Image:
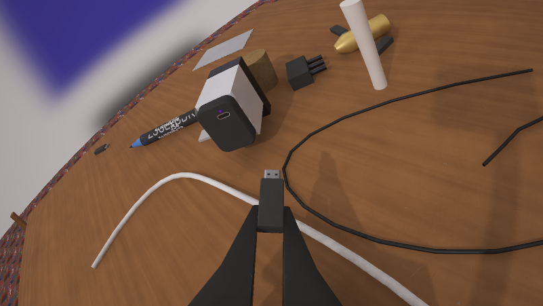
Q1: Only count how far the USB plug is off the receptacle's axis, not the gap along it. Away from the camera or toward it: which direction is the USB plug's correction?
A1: Away from the camera.

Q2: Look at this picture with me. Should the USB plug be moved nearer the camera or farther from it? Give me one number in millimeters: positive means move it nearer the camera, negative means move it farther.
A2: -16.8 mm

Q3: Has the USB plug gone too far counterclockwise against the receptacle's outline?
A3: No

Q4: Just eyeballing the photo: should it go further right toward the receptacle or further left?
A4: It should go further left.

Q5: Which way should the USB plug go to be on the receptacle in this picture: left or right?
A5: left
